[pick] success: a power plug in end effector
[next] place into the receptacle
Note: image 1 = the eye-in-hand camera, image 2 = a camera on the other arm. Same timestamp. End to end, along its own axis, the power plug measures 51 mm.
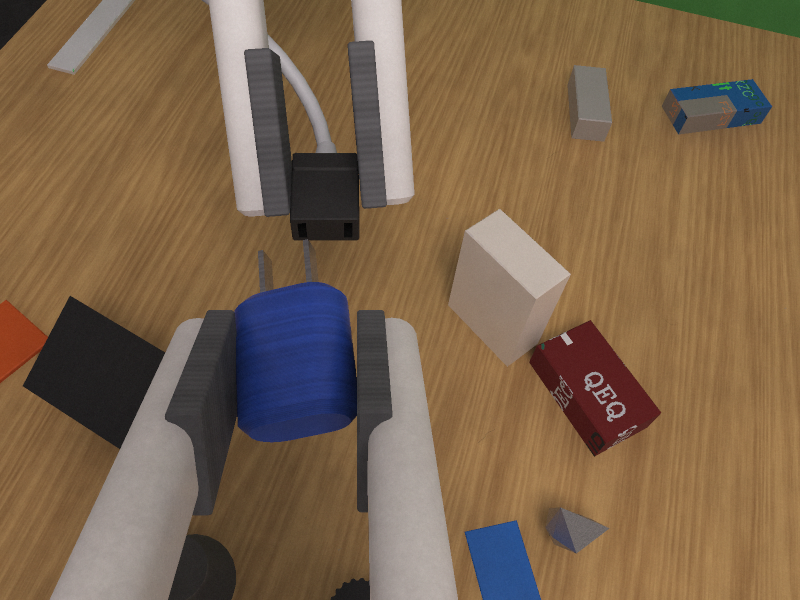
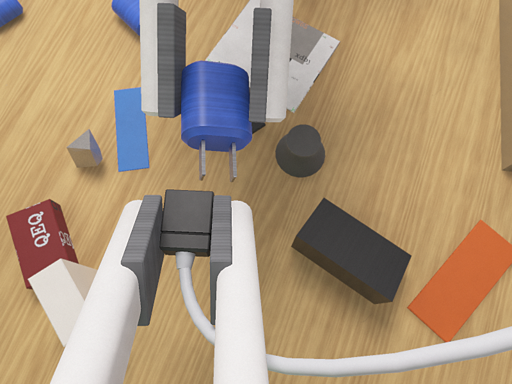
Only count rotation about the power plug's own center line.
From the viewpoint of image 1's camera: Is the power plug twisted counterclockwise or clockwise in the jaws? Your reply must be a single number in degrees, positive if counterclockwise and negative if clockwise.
+16
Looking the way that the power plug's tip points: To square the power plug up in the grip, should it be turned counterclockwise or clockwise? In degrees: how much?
clockwise, 16 deg
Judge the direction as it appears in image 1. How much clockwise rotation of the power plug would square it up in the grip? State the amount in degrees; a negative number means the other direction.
+16
